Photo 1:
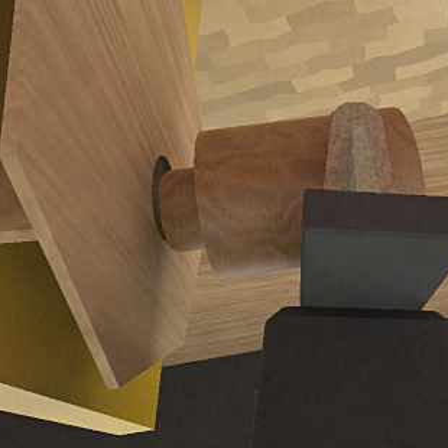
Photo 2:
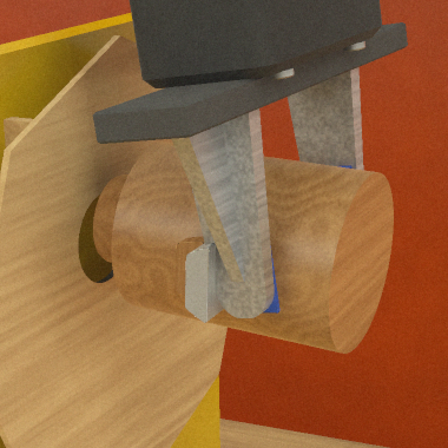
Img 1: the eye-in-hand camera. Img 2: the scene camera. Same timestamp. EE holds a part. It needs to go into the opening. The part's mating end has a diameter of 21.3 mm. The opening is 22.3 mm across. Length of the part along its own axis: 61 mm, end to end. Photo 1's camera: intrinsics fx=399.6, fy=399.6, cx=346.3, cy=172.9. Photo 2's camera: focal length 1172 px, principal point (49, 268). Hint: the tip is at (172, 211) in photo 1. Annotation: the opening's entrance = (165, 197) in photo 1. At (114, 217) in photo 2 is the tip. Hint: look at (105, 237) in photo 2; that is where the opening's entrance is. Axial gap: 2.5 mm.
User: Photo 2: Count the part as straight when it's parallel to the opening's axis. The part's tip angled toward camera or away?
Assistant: toward

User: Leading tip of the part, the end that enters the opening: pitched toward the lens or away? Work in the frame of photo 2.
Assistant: Toward the lens

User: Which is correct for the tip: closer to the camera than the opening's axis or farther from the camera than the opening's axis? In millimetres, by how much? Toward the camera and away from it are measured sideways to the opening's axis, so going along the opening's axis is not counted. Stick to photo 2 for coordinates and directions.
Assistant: closer, 1 mm

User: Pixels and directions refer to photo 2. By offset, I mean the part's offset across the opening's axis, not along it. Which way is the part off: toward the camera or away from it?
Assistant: Toward the camera, 1 mm.
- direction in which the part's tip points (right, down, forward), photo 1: [-0.98, 0.15, -0.15]
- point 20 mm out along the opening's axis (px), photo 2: (176, 249)
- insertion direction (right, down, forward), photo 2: [-0.79, -0.15, 0.59]
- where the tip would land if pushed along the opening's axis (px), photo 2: (106, 216)
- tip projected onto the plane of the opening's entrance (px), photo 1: (162, 212)
